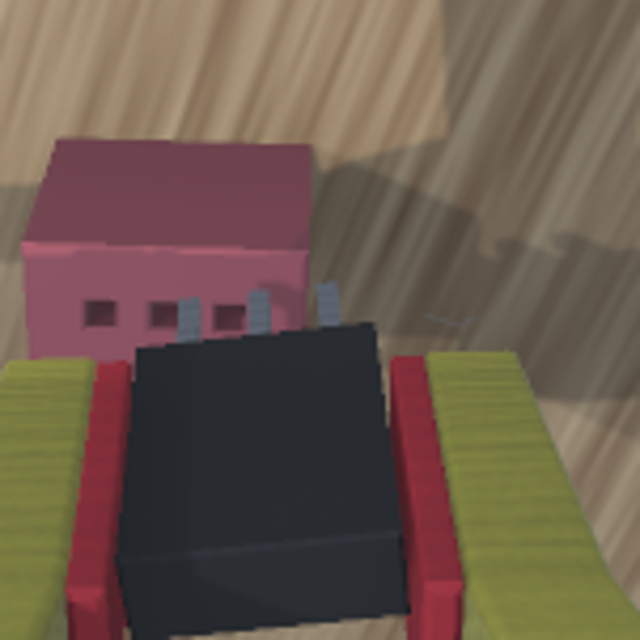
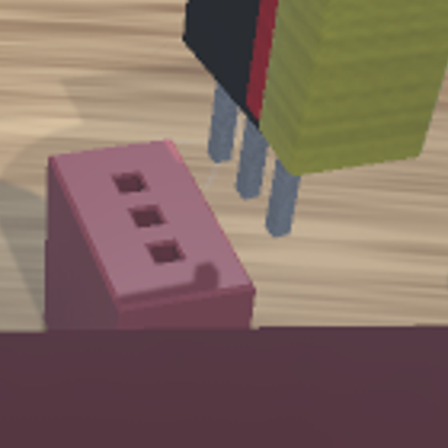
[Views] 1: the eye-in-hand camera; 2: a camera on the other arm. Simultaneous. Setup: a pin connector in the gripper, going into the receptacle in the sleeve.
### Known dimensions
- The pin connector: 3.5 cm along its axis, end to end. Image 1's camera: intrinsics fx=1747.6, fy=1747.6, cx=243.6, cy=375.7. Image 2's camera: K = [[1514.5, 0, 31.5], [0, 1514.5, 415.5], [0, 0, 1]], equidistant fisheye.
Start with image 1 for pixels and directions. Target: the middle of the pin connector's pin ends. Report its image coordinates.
(259, 299)
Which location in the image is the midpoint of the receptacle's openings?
(165, 318)
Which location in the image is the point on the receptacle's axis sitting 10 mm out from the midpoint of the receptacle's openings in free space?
(154, 383)
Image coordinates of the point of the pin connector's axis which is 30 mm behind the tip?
(263, 541)
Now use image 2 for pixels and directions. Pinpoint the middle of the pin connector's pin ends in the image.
(247, 192)
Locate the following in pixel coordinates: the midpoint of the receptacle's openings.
(147, 216)
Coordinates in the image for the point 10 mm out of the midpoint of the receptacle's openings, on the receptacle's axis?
(154, 123)
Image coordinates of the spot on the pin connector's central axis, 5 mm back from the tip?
(254, 145)
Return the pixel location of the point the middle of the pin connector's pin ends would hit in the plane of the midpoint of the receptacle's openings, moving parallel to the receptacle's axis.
(238, 259)
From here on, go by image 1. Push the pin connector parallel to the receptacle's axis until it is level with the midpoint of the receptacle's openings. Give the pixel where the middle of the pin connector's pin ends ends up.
(262, 255)
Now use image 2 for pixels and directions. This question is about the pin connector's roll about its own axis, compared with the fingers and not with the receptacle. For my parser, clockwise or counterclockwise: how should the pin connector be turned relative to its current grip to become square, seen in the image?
clockwise
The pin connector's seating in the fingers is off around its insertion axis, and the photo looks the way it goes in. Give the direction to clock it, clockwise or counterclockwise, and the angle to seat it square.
clockwise, 6°
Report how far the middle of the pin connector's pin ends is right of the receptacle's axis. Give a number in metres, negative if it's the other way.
0.008
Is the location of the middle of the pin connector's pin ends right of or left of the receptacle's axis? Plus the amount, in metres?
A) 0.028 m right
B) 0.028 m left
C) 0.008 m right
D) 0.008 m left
C
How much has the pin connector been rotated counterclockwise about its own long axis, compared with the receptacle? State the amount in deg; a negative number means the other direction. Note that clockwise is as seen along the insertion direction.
8
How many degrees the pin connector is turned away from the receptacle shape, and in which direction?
8° counterclockwise
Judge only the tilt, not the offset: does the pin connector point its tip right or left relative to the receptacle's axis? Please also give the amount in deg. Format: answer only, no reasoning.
left, 1°
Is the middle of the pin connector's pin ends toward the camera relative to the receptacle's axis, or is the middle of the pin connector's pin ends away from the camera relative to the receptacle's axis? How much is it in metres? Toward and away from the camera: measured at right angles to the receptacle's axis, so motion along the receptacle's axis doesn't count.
toward, 0.005 m
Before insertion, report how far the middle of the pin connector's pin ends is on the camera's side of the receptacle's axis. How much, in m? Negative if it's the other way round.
0.005
